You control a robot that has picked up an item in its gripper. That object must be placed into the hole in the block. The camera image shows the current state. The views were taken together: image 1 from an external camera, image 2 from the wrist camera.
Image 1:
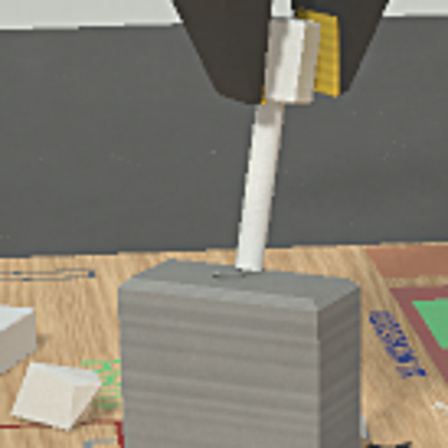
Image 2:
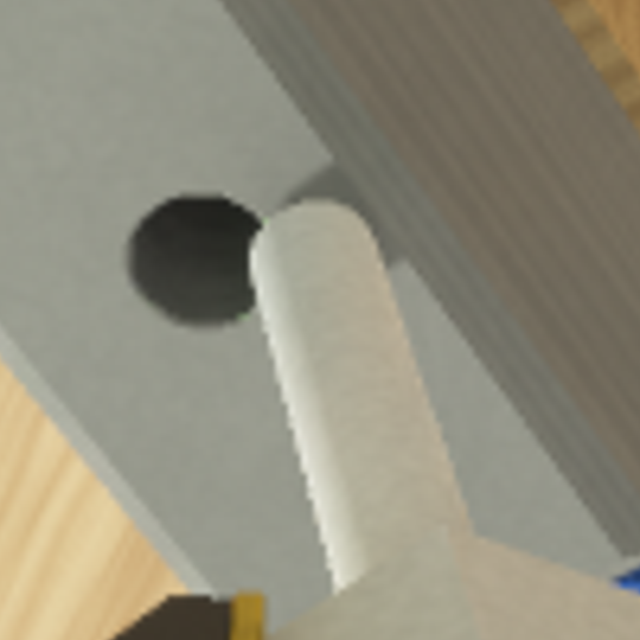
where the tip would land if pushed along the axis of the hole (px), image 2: (314, 250)
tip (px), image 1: (248, 268)
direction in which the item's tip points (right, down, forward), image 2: [-0.16, -0.55, 0.82]
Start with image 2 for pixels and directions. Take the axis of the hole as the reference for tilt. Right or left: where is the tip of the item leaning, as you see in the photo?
left
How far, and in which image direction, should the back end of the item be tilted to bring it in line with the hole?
11° to the left
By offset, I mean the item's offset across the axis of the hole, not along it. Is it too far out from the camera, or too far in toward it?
Too far in toward the camera, 1.4 mm.
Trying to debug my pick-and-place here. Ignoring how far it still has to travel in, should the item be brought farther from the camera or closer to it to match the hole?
Farther
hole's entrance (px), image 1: (229, 275)
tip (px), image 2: (313, 258)
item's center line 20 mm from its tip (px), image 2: (383, 488)
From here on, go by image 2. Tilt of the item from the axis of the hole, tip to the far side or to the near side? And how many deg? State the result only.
3 deg to the far side
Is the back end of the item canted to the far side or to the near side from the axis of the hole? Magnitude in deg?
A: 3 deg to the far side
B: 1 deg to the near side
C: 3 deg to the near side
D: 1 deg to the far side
C
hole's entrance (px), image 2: (203, 261)
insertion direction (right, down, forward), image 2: [0.04, -0.58, 0.82]
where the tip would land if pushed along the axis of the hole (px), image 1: (248, 271)
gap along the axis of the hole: 0.7 mm
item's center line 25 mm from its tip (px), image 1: (264, 149)
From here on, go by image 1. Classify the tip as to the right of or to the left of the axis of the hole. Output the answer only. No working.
right
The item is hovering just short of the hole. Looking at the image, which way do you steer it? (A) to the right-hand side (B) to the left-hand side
B
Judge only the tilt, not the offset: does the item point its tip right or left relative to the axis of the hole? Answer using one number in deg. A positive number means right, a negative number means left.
-9
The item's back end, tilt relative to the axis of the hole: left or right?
right
